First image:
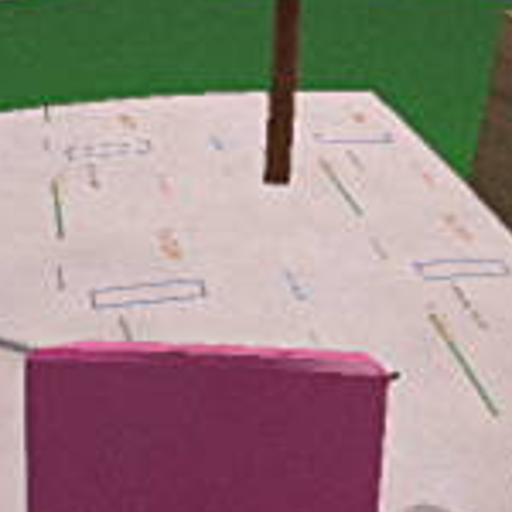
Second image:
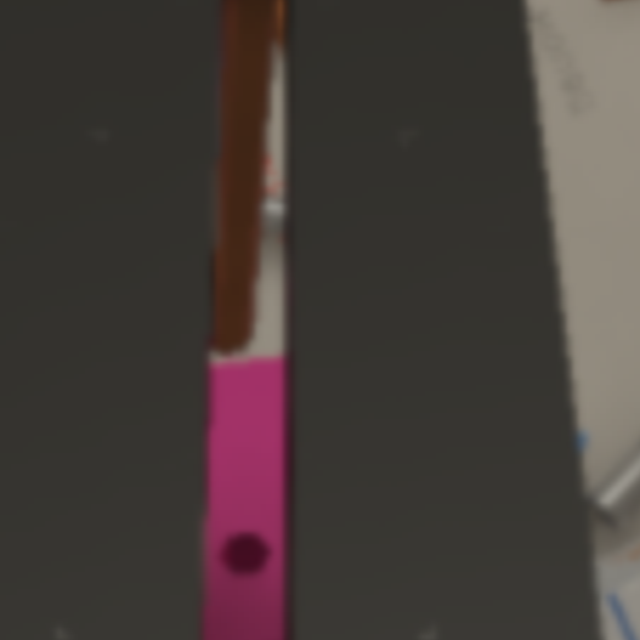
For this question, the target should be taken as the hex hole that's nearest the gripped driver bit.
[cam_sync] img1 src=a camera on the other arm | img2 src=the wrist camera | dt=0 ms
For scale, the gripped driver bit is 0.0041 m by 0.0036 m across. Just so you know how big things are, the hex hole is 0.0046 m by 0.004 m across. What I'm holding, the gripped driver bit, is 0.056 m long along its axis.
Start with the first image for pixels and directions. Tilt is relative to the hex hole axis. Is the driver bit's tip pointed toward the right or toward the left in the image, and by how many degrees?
Toward the left, 2°

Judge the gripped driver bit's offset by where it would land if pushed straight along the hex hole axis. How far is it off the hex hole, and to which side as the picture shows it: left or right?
1.7 mm to the left
